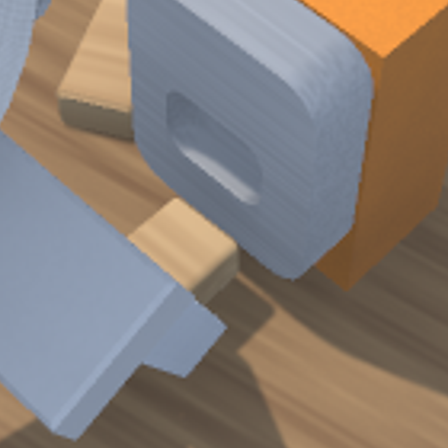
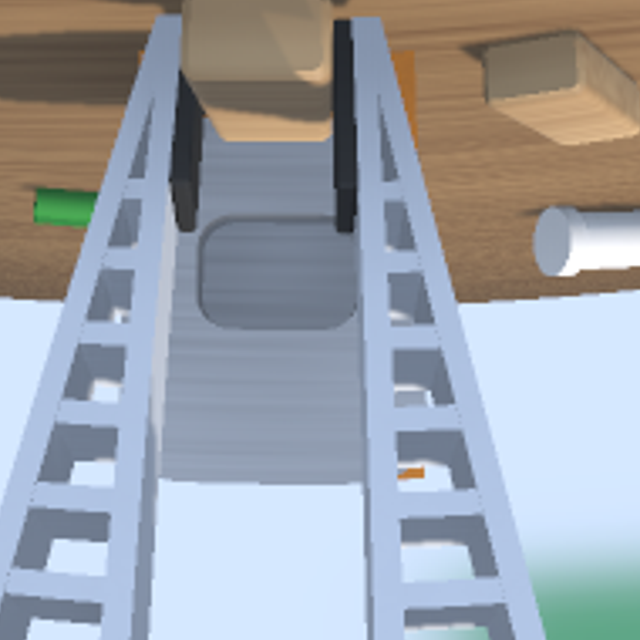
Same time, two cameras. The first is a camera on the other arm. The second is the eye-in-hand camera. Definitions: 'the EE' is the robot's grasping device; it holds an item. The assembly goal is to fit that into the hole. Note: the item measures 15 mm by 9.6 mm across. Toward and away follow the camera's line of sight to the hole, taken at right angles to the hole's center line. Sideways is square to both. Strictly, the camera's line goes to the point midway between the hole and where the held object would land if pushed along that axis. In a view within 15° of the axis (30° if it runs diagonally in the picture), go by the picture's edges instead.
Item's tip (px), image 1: (208, 233)
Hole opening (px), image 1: (213, 148)
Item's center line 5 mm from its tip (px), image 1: (187, 251)
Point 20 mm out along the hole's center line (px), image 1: (117, 225)
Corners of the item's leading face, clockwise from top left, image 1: (180, 197), (239, 243), (237, 269), (179, 224)
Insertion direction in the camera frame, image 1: [0.66, -0.54, 0.51]
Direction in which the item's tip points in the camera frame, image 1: [0.64, -0.54, 0.55]
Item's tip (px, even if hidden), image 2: (274, 107)
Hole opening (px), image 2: (278, 271)
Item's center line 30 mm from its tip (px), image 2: (260, 53)
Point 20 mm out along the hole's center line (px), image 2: (274, 258)
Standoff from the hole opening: 1.3 mm
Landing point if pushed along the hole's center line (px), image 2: (275, 109)
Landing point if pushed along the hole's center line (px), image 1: (214, 228)

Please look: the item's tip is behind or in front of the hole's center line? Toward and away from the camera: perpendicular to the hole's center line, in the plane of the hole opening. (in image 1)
Behind

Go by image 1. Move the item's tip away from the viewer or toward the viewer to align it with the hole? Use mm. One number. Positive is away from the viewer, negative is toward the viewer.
-19.3

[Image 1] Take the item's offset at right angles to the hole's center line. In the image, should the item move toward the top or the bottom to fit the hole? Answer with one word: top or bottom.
top

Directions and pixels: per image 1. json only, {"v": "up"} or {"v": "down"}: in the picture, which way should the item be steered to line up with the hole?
{"v": "up"}
